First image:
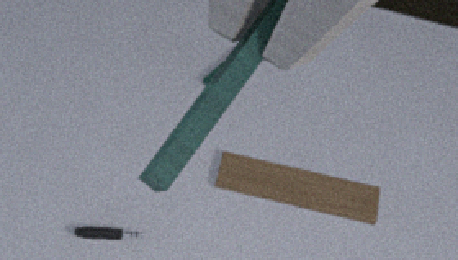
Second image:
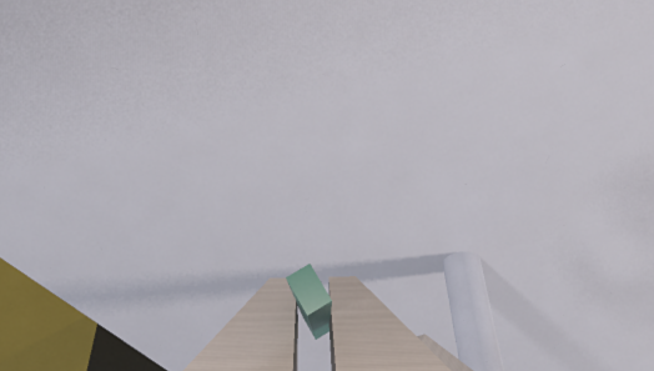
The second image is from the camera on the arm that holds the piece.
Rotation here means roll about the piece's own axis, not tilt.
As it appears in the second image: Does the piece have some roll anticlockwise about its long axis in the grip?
Yes
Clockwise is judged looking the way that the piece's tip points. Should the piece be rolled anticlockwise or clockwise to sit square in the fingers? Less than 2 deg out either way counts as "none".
Clockwise
